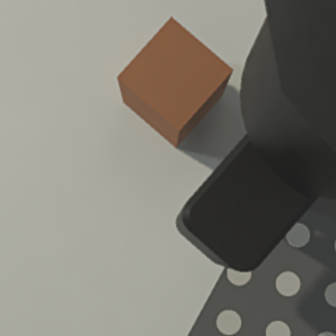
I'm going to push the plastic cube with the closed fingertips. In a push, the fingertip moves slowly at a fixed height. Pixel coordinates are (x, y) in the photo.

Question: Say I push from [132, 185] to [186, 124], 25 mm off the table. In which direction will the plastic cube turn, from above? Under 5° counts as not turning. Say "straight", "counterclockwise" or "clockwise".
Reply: counterclockwise
